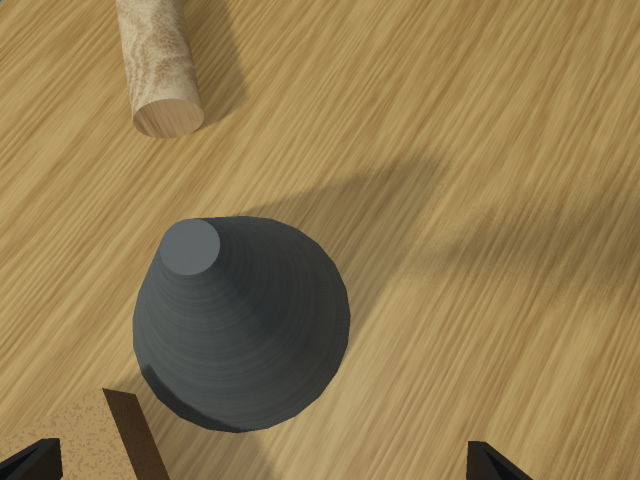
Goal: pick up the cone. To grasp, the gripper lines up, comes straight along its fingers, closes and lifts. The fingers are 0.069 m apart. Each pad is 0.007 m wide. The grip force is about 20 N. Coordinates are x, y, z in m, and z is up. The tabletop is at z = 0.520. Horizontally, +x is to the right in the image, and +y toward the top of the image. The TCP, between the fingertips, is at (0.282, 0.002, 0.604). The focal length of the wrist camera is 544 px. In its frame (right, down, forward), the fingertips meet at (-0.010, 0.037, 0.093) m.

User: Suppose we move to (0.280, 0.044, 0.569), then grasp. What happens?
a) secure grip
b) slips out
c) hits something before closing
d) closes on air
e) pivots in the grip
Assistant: a

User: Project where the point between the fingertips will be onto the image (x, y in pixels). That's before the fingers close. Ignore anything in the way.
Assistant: (275, 272)

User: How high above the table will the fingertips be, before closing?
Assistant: 0.049 m
